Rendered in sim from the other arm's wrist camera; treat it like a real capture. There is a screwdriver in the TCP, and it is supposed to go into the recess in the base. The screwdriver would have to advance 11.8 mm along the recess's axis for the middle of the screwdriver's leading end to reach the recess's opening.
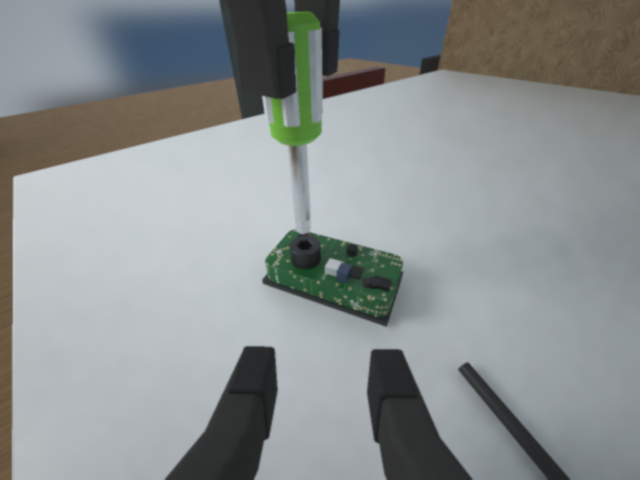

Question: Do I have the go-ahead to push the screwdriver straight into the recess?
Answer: Not yet. Turn the screwdriver 14 degrees clockwise, as seen from its tail end. Then guide it straight in.
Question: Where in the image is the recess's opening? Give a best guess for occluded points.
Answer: (305, 244)
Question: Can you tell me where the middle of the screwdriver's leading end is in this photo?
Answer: (303, 230)
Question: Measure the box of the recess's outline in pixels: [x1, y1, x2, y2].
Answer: [297, 240, 312, 249]
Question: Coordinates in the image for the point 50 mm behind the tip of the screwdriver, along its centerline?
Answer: (297, 150)
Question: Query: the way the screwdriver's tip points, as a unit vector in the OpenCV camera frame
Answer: [0.03, 0.76, 0.65]
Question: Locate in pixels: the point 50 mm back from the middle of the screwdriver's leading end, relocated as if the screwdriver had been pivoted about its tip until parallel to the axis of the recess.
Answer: (297, 150)
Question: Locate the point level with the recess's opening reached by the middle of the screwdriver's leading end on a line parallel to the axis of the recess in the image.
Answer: (304, 244)
